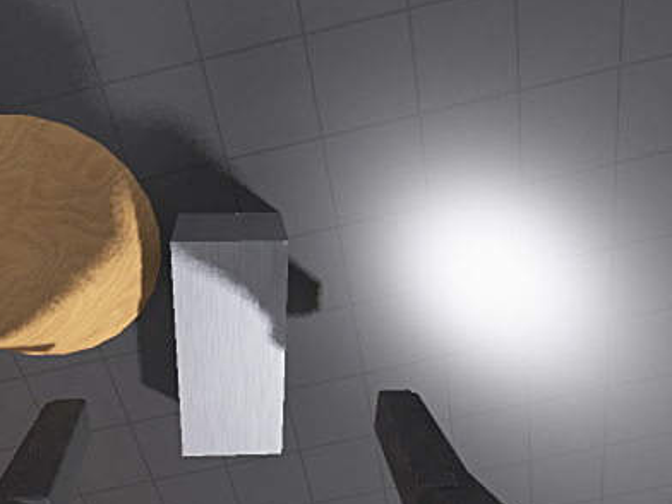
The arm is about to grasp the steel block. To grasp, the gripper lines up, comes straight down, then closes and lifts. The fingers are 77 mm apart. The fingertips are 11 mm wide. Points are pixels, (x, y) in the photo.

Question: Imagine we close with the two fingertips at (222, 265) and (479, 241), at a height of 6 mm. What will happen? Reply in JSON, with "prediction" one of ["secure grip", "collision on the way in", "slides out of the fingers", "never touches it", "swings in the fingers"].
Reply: {"prediction": "collision on the way in"}
